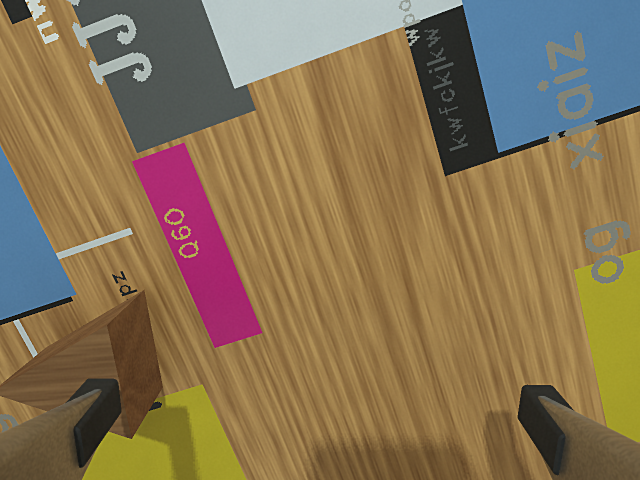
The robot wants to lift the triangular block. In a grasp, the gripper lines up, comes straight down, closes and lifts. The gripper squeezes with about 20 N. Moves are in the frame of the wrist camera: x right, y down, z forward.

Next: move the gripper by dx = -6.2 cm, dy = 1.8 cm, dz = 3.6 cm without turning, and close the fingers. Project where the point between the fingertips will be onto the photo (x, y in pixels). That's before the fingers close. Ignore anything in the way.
(145, 414)

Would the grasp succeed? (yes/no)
no

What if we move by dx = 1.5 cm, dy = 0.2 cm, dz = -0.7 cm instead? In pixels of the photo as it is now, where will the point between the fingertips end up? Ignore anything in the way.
(376, 416)
